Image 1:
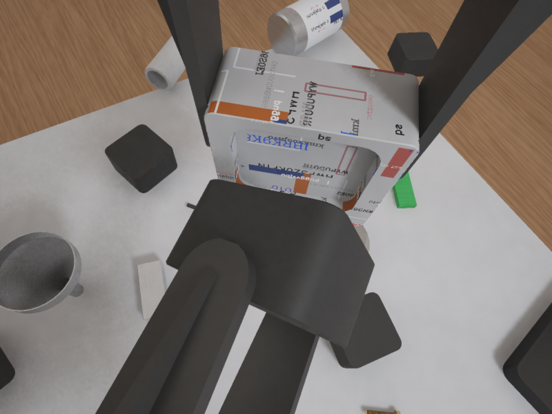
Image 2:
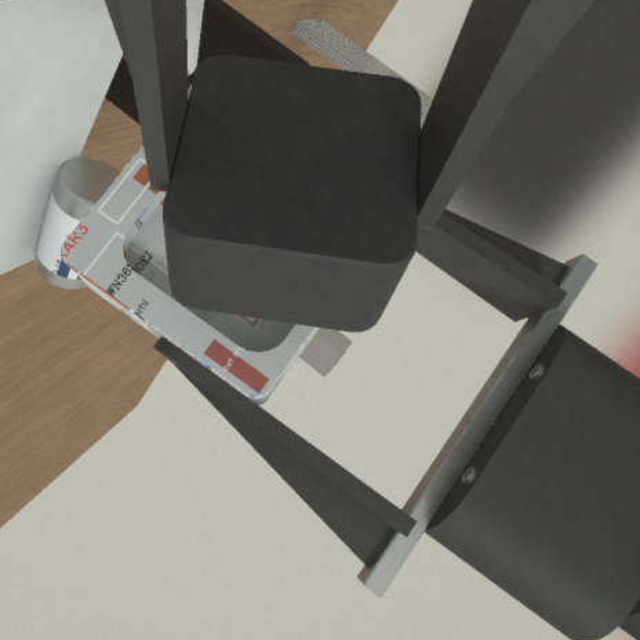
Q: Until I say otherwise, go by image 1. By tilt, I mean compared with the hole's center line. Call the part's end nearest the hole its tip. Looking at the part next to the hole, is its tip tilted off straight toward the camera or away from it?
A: Its tip is tilted off toward the camera.
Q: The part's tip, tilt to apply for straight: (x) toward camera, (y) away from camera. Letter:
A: y
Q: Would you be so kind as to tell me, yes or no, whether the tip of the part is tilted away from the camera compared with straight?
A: No
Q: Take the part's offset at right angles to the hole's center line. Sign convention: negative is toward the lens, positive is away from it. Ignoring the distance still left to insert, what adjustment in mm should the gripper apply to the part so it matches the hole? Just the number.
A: 12.8
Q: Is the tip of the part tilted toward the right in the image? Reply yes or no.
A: yes
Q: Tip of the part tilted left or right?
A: Right
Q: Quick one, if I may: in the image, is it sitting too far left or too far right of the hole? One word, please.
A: right
